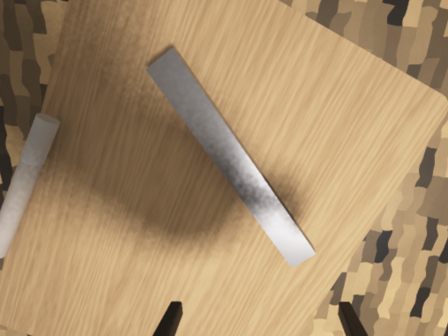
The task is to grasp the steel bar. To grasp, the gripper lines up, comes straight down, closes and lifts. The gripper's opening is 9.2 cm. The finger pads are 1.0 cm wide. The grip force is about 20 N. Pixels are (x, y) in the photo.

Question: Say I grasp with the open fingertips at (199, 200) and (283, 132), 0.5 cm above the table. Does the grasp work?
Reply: Yes
